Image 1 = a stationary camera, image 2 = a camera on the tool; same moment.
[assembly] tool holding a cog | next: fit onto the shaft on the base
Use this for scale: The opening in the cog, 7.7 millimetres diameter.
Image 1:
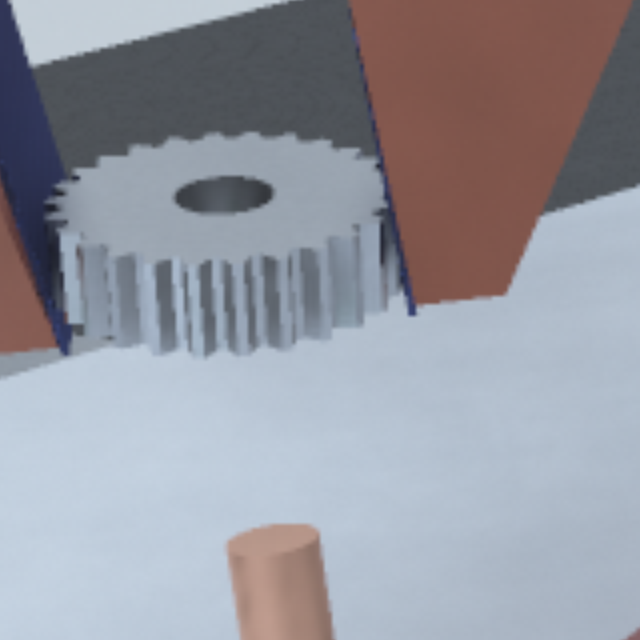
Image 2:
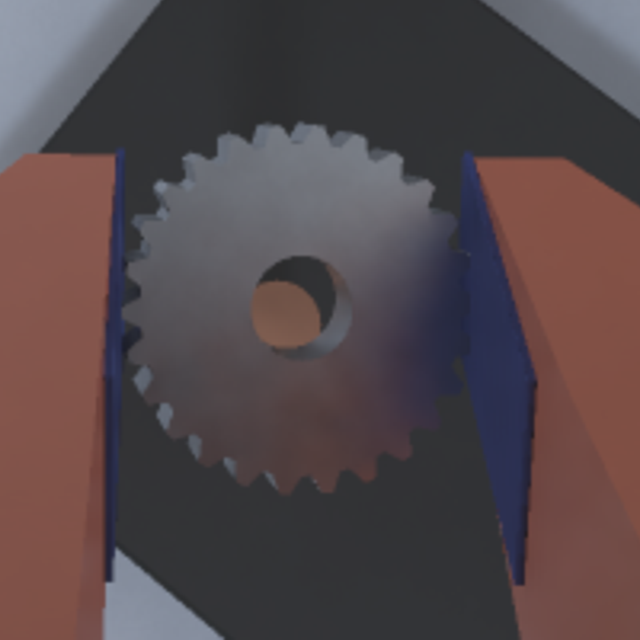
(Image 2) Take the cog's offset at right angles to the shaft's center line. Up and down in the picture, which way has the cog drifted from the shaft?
Up

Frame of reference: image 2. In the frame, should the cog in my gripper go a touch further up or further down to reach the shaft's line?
down

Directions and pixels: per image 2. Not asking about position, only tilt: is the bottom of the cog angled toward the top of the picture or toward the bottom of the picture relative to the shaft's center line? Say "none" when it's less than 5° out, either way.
up

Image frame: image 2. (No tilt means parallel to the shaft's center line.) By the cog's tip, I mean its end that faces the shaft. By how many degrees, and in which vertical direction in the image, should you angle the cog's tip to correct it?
10° down

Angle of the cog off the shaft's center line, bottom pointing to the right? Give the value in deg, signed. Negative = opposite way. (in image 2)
-6

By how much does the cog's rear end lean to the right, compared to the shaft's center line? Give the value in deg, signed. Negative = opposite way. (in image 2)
6
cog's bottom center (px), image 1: (230, 283)
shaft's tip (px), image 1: (272, 539)
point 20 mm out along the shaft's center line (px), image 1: (235, 295)
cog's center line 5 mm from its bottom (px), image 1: (226, 223)
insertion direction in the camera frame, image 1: [0.11, 0.96, 0.26]
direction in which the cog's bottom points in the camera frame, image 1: [0.00, 0.91, 0.42]
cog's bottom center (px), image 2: (287, 297)
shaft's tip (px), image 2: (278, 324)
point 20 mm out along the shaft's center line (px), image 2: (291, 308)
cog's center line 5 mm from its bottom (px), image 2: (297, 304)
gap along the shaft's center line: 21 mm
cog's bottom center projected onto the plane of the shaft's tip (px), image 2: (274, 314)
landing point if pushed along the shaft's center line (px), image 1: (269, 536)

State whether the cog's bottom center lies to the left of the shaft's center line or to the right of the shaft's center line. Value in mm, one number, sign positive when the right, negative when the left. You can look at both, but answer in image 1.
0
